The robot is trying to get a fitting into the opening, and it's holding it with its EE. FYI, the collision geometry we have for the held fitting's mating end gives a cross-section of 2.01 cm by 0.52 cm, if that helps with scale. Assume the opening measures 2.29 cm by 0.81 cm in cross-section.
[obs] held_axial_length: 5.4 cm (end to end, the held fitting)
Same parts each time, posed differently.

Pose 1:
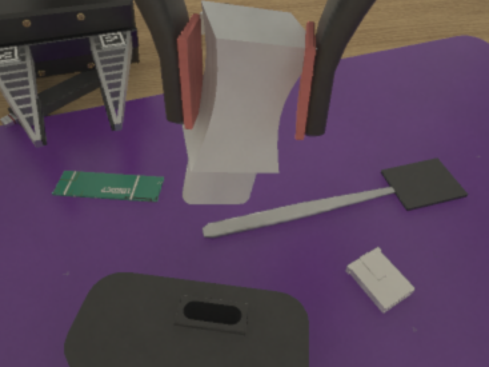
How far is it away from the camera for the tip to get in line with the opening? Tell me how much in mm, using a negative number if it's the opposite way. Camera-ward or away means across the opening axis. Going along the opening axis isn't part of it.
4.5
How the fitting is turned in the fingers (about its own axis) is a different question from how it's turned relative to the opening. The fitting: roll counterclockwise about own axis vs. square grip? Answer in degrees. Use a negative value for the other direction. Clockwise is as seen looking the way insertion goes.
21
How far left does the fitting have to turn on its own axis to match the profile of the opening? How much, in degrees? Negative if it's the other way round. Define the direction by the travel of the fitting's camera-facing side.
21
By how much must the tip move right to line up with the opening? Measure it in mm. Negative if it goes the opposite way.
-2.0
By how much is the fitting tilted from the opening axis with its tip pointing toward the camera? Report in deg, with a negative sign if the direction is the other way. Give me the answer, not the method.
-2
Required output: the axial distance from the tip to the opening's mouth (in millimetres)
63.7 mm

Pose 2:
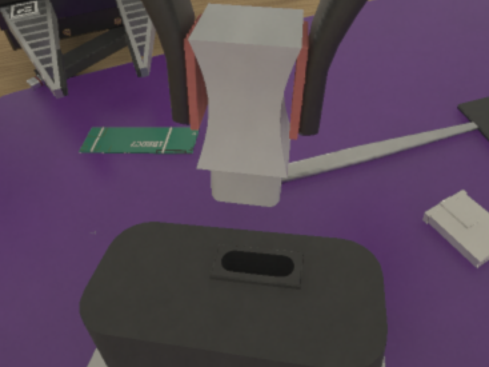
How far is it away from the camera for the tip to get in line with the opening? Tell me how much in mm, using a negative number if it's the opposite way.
-7.8
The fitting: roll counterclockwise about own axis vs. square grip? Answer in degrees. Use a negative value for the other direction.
0
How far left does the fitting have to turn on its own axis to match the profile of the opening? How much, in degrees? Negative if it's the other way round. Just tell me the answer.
3
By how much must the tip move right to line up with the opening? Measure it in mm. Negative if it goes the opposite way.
1.3
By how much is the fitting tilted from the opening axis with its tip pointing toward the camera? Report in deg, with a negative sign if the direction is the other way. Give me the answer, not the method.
-2
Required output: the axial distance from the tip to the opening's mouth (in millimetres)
20.4 mm

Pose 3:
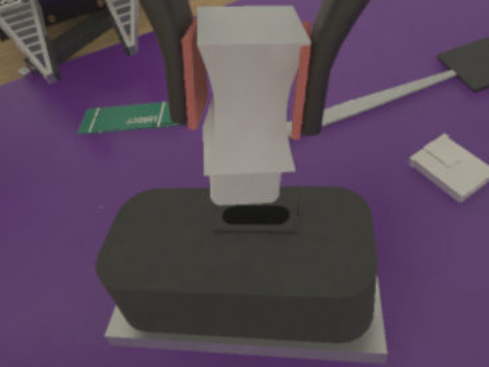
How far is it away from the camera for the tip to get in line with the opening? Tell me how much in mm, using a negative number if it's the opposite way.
6.8
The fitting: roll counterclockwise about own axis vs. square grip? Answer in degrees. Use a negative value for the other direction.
13
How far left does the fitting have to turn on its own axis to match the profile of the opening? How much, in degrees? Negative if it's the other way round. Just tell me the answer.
13
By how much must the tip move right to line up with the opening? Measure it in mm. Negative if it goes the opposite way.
2.1
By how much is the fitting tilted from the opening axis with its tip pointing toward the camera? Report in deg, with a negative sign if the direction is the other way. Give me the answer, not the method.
0
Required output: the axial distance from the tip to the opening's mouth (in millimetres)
16.5 mm

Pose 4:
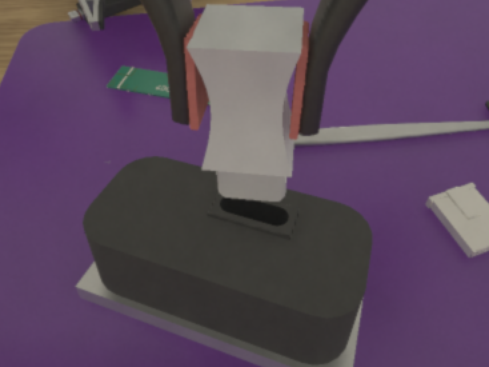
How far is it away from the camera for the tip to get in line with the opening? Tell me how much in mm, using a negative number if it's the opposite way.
3.2
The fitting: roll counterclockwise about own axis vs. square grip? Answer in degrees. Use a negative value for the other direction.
0
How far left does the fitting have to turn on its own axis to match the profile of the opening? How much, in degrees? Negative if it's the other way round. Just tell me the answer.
12
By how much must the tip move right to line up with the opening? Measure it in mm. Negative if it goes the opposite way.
0.9
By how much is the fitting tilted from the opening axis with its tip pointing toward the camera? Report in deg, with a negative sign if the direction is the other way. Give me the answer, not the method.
-3
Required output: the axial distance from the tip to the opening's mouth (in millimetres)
10.9 mm

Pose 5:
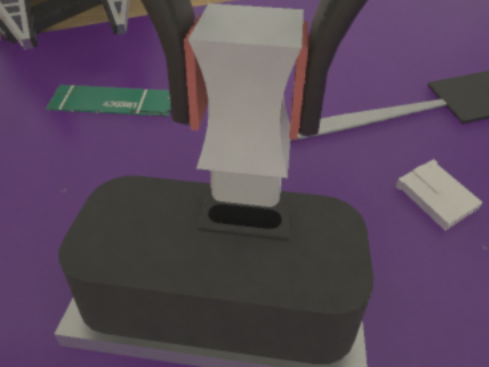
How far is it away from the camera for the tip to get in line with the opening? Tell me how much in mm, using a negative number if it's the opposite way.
0.0
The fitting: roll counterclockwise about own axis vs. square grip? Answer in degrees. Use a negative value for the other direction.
0
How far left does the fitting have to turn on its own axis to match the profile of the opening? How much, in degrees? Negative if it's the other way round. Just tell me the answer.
0
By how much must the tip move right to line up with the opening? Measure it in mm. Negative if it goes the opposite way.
0.0
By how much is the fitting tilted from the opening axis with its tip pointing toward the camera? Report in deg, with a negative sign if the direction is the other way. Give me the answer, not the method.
0
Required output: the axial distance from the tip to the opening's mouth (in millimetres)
7.9 mm

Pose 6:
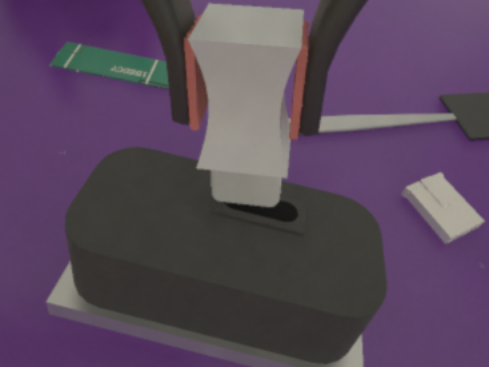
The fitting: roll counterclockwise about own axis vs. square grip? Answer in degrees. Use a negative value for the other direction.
0
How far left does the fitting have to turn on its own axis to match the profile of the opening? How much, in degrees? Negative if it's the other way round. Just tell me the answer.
2
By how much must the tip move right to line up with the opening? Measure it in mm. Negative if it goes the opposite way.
4.9
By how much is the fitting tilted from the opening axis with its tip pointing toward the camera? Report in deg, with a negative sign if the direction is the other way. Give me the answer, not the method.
0
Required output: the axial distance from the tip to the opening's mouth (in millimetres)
1.6 mm

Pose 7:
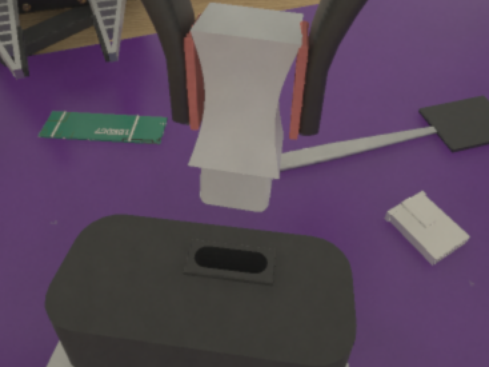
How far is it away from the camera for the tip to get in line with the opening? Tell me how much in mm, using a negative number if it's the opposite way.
-5.5
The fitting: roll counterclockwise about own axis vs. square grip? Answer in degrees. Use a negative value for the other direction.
0
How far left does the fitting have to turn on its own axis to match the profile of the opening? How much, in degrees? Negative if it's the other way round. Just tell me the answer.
0
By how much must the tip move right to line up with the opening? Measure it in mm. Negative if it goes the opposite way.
-0.9
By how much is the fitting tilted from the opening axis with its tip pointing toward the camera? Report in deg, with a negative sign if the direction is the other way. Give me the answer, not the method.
4
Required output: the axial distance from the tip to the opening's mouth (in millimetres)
19.5 mm

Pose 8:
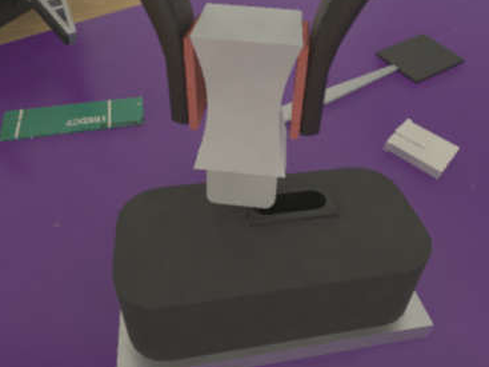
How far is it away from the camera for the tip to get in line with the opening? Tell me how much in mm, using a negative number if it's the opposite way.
3.8
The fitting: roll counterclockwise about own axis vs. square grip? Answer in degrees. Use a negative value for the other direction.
2
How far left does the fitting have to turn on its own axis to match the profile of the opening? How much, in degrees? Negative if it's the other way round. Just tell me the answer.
-15
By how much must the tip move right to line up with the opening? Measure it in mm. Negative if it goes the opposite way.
14.8
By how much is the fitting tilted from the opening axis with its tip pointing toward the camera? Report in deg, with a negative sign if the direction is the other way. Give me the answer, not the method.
2
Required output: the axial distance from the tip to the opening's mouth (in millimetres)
3.5 mm
